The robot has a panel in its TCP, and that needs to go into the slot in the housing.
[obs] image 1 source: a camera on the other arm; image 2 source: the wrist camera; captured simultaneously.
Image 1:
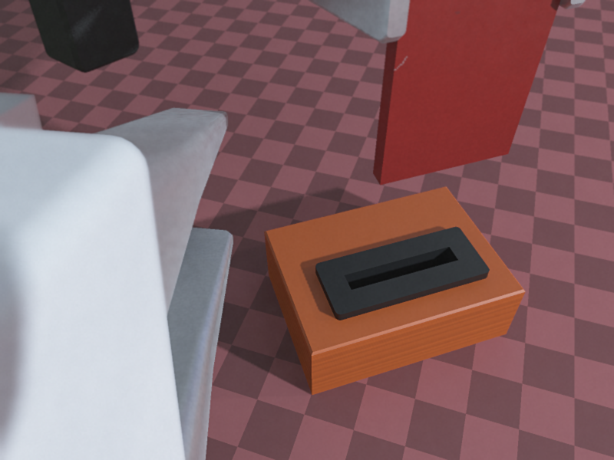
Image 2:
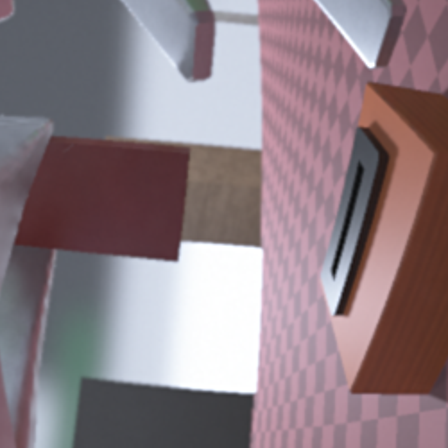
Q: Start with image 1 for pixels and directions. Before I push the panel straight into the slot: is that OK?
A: Not yet. Move the panel 4.5 mm to the left and 2.6 mm away from the viewer. Then slide it straight in.
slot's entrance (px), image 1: (401, 267)
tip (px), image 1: (441, 164)
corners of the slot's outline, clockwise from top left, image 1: (344, 275), (449, 246), (458, 260), (351, 289)
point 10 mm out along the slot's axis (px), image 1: (406, 243)
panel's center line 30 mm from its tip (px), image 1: (470, 36)
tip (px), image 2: (184, 207)
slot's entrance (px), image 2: (346, 223)
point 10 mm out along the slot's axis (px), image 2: (308, 219)
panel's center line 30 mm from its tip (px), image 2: (66, 195)
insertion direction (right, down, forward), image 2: [0.99, 0.09, -0.08]
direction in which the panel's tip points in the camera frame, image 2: [0.99, 0.10, -0.09]
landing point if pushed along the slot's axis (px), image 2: (340, 221)
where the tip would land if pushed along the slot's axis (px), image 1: (416, 278)
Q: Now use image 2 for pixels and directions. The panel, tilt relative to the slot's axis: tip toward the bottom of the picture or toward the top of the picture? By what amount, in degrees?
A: down, 1°
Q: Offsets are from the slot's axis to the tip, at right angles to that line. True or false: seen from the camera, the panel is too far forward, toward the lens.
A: False
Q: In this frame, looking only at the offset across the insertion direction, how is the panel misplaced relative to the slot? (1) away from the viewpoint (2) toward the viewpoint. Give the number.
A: 1
